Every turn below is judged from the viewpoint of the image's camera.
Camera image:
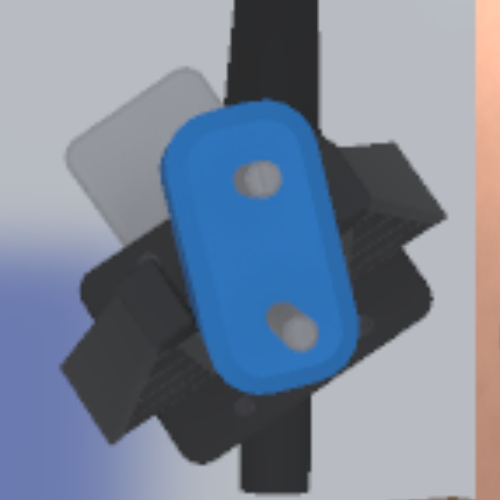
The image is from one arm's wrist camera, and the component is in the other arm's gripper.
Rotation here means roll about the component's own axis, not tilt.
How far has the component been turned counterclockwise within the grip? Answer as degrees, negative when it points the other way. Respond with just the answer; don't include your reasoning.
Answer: -20.2

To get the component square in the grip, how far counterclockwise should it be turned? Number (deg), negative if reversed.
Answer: 20.2
